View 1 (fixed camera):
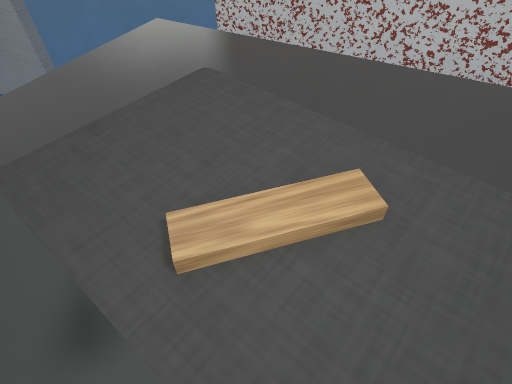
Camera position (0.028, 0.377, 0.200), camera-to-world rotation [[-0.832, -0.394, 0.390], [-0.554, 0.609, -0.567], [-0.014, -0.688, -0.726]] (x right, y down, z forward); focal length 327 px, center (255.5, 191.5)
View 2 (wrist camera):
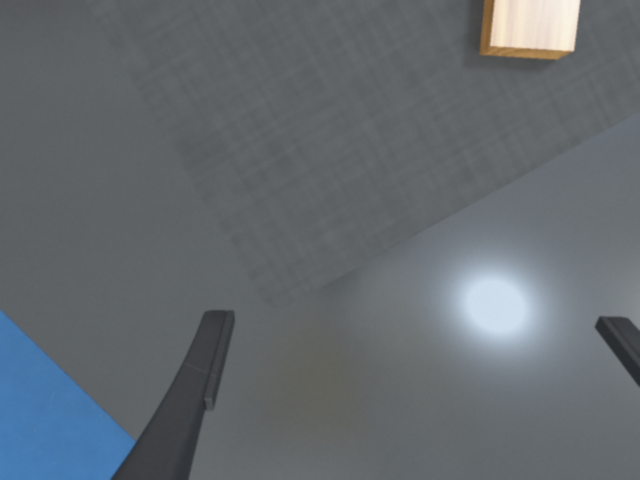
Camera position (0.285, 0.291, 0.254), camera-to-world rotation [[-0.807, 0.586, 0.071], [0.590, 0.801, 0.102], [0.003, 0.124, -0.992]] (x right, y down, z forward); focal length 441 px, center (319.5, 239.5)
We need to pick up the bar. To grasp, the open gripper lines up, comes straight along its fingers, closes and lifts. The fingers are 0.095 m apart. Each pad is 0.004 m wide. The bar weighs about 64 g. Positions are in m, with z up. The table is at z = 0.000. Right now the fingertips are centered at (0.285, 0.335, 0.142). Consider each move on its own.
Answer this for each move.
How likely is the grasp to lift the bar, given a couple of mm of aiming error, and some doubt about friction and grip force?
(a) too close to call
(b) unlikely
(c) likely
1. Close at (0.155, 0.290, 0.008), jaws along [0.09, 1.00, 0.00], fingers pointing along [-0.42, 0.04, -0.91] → b
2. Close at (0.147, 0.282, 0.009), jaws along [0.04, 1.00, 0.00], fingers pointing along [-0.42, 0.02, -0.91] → b
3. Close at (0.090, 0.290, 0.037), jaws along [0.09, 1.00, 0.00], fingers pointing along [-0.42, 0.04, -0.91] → b
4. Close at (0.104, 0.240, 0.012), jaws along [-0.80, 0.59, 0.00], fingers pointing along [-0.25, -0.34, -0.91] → c
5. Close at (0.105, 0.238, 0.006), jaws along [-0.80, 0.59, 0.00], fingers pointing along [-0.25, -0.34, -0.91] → c
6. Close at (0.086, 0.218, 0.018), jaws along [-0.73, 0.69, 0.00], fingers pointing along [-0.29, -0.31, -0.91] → b
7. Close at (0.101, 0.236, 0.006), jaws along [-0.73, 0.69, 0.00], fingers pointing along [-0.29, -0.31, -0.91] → c
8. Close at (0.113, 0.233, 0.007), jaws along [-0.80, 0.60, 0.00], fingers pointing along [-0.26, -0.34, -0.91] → c
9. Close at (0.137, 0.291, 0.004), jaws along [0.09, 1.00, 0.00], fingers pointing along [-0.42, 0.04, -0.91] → b
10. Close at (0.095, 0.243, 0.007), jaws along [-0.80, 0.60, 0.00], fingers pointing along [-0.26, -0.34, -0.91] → c
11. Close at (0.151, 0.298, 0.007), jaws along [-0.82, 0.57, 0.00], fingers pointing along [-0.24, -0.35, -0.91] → a
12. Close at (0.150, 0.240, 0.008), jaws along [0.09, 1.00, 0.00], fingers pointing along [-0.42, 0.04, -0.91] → b
